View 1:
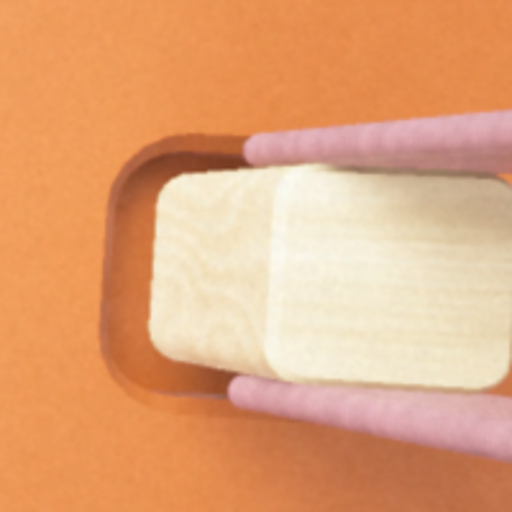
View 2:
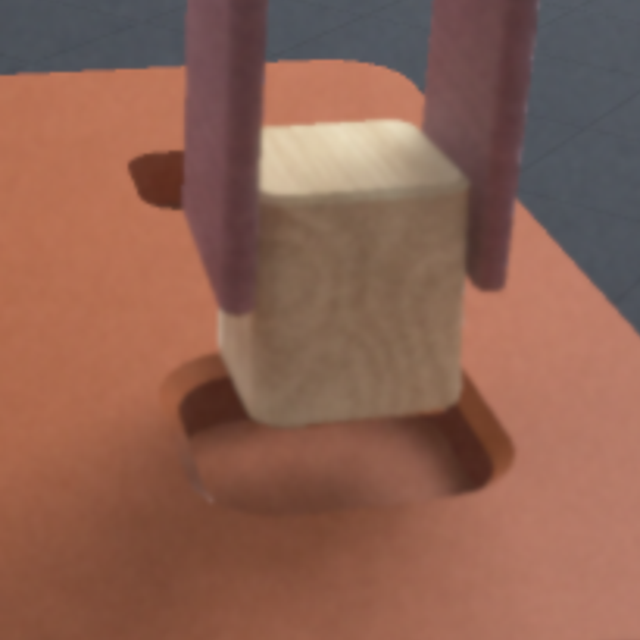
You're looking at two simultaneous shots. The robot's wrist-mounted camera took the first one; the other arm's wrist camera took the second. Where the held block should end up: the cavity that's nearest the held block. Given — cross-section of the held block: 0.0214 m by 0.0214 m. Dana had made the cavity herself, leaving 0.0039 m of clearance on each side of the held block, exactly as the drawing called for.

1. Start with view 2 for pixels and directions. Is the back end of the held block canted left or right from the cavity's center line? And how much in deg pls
left, 1°
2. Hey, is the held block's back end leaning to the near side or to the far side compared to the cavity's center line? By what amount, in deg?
far side, 3°
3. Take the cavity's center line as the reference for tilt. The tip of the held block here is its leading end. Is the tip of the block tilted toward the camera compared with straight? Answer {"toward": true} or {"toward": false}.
{"toward": true}
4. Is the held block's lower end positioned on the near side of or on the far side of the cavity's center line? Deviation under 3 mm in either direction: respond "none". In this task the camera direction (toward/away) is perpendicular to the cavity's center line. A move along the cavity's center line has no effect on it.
none
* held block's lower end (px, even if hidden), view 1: (251,271)
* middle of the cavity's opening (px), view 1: (251,277)
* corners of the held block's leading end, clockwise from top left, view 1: (163,180), (352,189), (340,363), (152,351)
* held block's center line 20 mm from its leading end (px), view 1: (369,277)
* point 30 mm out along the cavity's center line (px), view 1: (455,289)
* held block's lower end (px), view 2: (336,377)
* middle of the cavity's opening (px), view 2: (333,418)
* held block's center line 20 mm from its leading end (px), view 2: (340,193)
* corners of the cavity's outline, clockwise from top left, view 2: (166,365), (426,340), (517,477), (220,513)
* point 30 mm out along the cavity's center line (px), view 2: (343,143)
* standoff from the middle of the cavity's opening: 3.5 mm
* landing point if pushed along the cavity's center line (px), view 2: (335,407)
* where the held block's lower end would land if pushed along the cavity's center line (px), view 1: (232,270)
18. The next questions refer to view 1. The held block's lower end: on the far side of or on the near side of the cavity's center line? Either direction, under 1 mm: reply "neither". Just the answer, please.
near side
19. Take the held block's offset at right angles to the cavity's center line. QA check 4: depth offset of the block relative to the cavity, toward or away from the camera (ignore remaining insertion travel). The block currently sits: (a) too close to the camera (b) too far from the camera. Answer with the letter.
a
